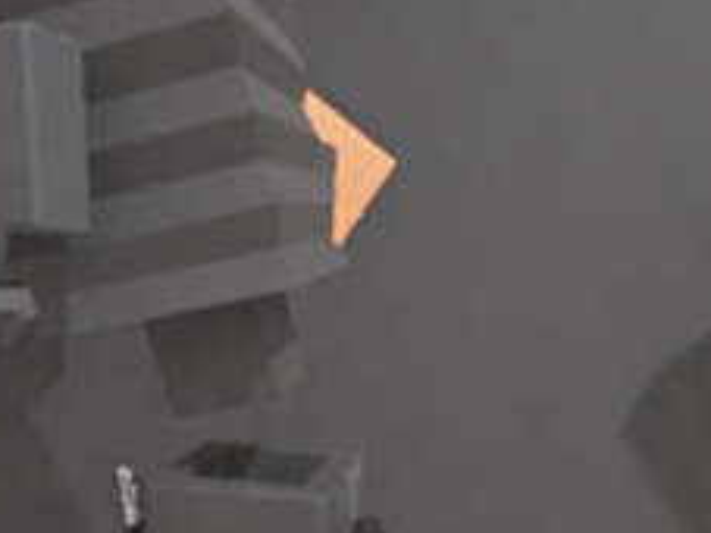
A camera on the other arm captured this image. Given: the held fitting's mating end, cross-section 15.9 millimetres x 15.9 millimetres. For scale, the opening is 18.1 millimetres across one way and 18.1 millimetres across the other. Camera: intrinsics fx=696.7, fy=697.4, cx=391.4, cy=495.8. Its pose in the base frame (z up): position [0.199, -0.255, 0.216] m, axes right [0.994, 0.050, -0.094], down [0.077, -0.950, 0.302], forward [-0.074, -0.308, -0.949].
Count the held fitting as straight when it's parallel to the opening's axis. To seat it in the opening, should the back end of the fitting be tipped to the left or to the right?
right
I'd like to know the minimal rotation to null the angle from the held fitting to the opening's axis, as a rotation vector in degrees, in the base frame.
[-5, 0, -14]
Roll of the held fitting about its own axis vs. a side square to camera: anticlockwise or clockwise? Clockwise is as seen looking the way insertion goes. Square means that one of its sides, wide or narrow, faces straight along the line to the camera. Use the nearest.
Clockwise
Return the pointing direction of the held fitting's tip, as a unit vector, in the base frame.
[0.24, -0.97, -0.08]
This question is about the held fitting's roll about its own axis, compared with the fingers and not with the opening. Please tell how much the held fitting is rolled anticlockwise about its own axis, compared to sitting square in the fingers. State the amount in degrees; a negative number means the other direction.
19
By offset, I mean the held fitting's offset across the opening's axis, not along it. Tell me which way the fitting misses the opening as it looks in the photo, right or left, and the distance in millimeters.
Left, 2.6 millimeters
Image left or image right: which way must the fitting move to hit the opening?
Image right
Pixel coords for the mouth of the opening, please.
[261, 465]
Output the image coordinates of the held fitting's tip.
[243, 394]
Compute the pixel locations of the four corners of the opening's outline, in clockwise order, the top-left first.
[182, 475], [224, 447], [329, 456], [304, 485]
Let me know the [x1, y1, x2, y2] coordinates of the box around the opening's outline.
[182, 447, 329, 485]
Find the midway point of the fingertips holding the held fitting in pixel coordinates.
[227, 178]
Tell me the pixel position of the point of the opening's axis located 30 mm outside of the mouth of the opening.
[260, 264]
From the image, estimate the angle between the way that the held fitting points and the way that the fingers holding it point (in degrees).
77
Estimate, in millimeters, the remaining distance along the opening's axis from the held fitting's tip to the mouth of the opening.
11.2 mm
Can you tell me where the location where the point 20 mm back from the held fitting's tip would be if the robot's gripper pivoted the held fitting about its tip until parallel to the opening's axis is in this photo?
[241, 253]
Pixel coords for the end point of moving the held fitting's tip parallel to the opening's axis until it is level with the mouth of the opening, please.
[244, 467]
